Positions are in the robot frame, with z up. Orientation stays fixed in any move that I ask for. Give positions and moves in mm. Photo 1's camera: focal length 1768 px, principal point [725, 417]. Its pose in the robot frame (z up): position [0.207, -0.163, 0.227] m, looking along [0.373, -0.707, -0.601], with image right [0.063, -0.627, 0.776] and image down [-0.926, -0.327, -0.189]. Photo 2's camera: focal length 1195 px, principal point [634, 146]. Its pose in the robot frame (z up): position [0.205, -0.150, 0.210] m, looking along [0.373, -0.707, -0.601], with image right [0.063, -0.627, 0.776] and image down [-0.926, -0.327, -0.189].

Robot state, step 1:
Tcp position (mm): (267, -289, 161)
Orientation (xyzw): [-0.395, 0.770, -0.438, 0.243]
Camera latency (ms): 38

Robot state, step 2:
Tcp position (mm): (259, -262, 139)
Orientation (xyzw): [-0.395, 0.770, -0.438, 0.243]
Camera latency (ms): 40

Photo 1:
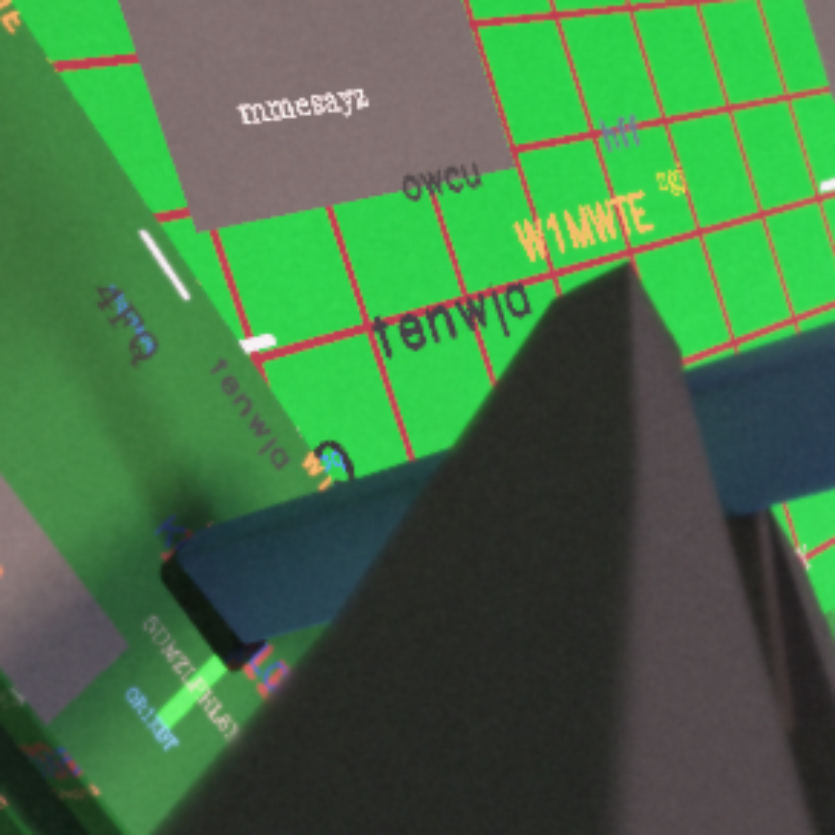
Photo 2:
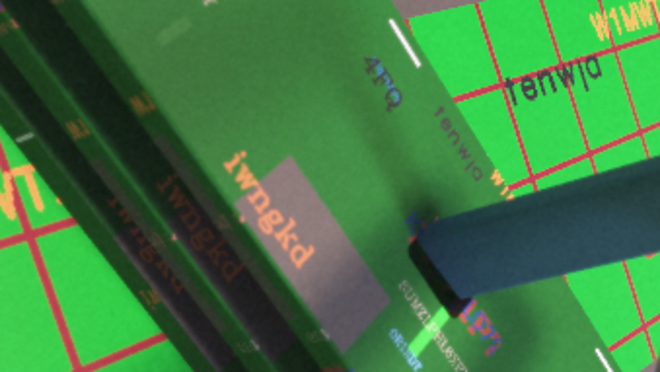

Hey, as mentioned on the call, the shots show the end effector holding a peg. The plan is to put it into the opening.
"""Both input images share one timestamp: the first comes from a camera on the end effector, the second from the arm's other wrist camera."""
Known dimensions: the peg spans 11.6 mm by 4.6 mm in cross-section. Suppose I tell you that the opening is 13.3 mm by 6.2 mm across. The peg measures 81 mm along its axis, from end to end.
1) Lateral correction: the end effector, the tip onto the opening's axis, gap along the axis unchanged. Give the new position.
(257, -262, 139)

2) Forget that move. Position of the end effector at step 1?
(267, -289, 161)

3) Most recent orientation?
[-0.395, 0.770, -0.438, 0.243]

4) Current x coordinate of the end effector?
259
